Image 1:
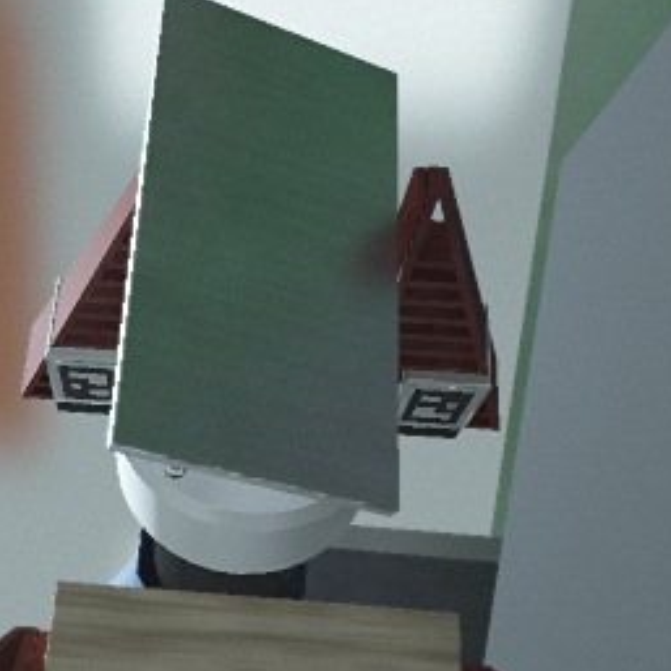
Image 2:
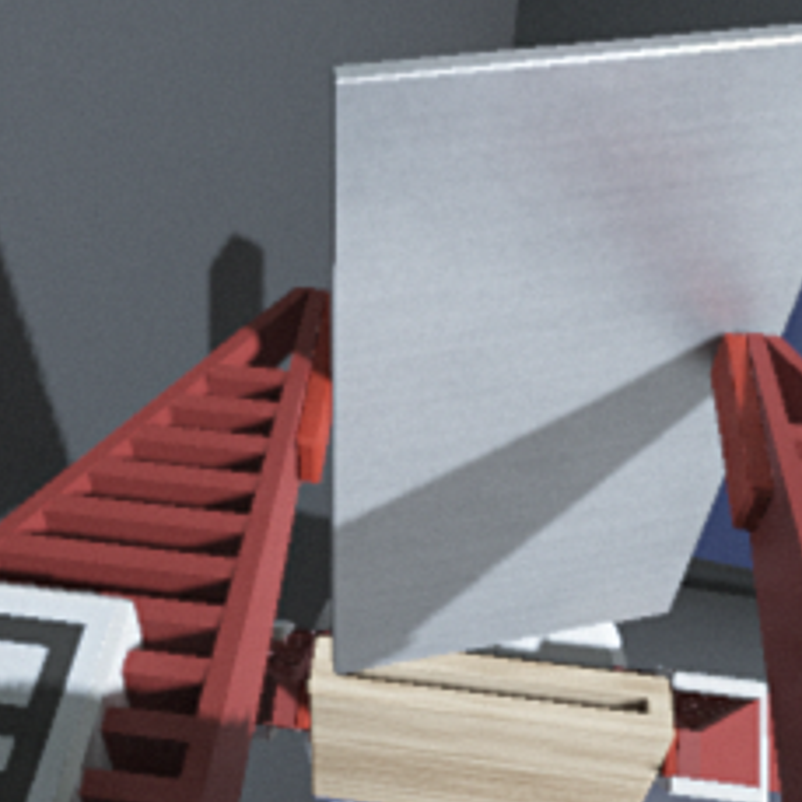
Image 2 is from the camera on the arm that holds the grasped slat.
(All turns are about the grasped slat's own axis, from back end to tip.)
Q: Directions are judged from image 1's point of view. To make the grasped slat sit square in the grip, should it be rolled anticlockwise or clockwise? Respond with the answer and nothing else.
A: Anticlockwise
